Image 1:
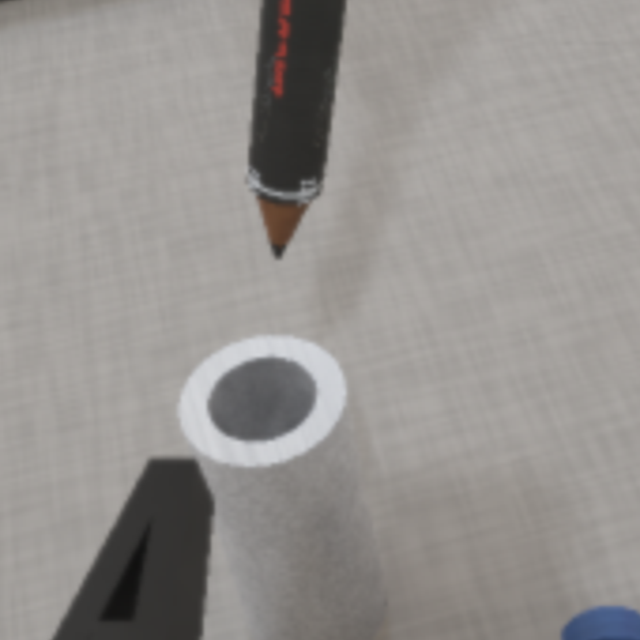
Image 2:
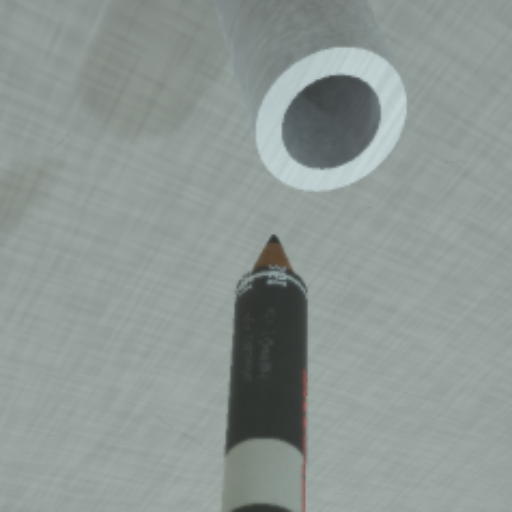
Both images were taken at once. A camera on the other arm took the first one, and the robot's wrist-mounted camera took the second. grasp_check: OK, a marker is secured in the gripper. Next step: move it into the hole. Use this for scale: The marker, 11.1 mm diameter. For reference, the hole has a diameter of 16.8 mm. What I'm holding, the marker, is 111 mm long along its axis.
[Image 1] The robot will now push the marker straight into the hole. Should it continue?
No. Swing the marker's rear end 14.3° left and 2.8° closer to the camera, pivoting on its leading end. Move the marker 0.0072 m left and 0.0128 m closer to the camera. Then slide it straight in.
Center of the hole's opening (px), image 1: (262, 398)
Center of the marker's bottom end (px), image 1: (277, 256)
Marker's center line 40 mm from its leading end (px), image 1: (301, 26)
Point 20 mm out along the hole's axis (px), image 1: (239, 309)
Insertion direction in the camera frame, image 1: [0.05, 0.69, 0.72]
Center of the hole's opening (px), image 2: (331, 124)
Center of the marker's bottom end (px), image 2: (274, 237)
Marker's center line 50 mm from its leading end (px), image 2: (264, 475)
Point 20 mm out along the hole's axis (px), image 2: (361, 208)
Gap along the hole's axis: 0.0161 m
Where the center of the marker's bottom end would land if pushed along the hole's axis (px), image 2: (254, 170)
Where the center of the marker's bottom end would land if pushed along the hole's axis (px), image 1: (293, 327)
